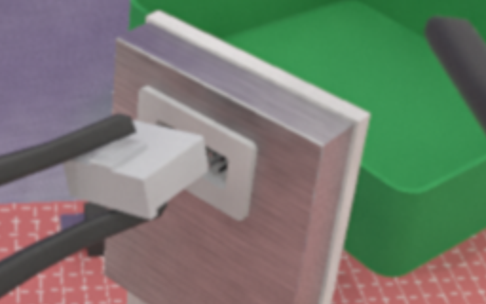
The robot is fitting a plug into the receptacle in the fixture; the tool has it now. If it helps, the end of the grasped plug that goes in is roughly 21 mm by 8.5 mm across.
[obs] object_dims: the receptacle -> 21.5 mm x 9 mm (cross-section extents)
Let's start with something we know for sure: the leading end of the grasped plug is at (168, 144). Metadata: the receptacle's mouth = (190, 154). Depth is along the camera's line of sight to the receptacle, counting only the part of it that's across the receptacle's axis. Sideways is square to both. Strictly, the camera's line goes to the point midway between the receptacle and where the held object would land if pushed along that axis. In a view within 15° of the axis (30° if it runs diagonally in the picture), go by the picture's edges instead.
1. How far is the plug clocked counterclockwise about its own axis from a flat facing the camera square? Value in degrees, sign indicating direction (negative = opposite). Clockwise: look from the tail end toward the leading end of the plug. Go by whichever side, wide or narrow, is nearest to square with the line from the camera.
-35
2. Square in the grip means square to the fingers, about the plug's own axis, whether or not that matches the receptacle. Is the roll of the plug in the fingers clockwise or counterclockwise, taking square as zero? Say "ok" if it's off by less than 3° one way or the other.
clockwise
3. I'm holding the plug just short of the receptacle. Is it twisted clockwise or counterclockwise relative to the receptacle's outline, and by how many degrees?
Counterclockwise, 15 degrees.
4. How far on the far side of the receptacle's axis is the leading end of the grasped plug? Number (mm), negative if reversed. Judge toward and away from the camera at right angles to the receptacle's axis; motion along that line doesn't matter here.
-7.7
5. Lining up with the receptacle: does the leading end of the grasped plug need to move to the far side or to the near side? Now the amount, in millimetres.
7.7 mm to the far side
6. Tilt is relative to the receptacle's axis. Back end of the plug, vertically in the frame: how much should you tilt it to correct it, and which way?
2°, up
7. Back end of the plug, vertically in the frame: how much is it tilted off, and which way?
2°, down
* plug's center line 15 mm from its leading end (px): (122, 176)
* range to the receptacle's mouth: 23.7 cm
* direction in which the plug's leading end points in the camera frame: [0.59, -0.38, 0.71]
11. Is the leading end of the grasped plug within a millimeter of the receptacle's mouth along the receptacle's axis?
no
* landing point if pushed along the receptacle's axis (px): (199, 126)
